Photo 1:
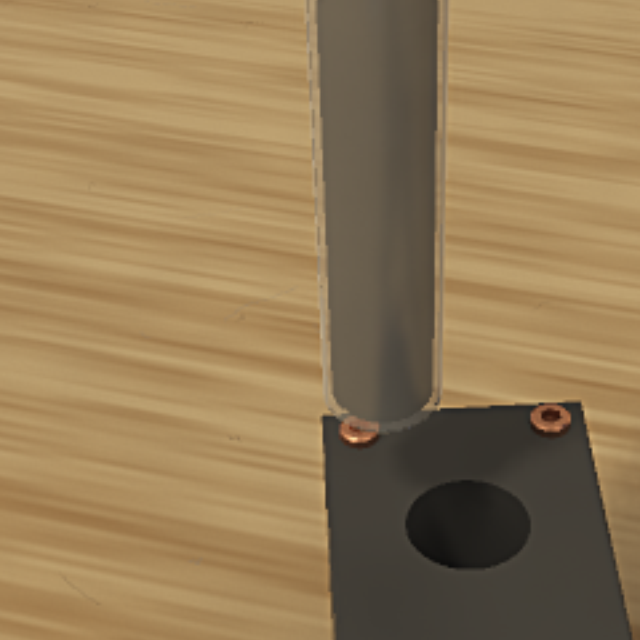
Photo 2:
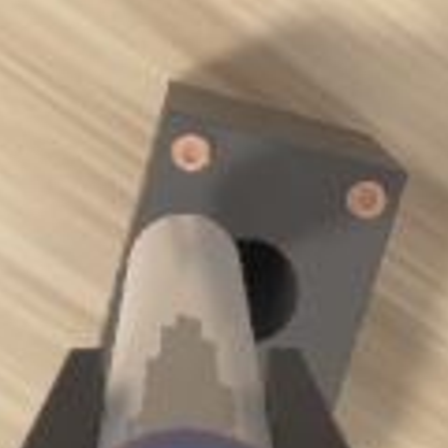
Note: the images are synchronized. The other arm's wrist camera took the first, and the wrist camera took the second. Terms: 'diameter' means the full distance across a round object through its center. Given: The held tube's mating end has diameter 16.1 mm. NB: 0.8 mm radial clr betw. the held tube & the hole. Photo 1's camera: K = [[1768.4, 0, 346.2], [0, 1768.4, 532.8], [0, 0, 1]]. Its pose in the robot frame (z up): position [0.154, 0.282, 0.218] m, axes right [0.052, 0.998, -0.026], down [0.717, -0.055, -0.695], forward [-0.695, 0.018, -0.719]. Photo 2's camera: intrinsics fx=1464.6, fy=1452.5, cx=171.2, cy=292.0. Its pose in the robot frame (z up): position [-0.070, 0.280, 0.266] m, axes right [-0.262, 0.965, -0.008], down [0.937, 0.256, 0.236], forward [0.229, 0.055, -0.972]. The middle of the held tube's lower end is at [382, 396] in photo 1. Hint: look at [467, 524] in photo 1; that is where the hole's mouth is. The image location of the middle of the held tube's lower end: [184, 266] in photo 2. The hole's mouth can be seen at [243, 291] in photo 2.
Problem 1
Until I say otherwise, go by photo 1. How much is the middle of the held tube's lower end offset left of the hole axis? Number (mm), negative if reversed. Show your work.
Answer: Leading end at [382, 396], hole at [467, 524]
Gap along the axis ≈ 19.8 mm
Pushed straight in, it lands at [384, 499]
Its miss has a component of 84.0 px left
Scale that way ≈ 7.02 px/mm
Offset = 84.0 / 7.02 = 12.0 mm
Answer: 12.0
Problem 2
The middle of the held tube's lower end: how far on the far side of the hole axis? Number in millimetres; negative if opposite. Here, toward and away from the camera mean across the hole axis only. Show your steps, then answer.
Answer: Photo 1: leading end at [382, 396], hole at [467, 524]
Photo 2: leading end at [184, 266], hole at [243, 291]
Let g be the gap along the axis, d the offset away from photo 1's camera, and s the offset to the right in photo 1
s ≈ -12.0 mm
In photo 1 it looks 16.9 mm out along the axis: 0.7 g + 0.71 d + 0.02 s = 16.9
In photo 2 it looks -5.1 mm out along the axis: 0.24 g - 0.84 d + 0.49 s = -5.1
Solving: g = 19.7 mm, d = 4.7 mm
Answer: 4.7
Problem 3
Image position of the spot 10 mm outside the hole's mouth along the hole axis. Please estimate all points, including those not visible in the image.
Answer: [469, 473]
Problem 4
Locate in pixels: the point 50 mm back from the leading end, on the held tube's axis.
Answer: [377, 71]
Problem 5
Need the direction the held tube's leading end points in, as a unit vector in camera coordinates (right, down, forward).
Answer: [0.03, 0.69, 0.72]
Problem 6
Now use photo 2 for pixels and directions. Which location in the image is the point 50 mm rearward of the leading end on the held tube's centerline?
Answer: [184, 363]
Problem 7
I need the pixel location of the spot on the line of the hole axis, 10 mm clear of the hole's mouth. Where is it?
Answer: [246, 307]
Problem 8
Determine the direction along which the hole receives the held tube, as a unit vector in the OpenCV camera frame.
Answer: [0.01, -0.24, 0.97]
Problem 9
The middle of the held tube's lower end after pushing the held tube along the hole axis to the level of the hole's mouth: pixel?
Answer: [184, 239]
